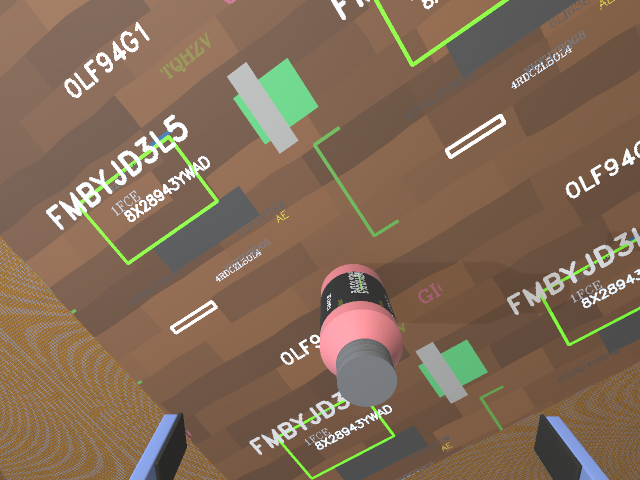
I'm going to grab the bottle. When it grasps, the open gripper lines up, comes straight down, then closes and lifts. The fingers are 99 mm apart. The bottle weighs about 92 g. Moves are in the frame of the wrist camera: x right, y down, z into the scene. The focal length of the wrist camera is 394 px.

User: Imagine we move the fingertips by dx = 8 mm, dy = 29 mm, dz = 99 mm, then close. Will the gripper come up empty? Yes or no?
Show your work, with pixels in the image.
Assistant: Open fingertips: (264, 395) and (450, 396)
Their height above the table: 78 mm
Way in: clear.
Between the pads: nothing. They close 2 mm to the side of it.
Answer: Yes
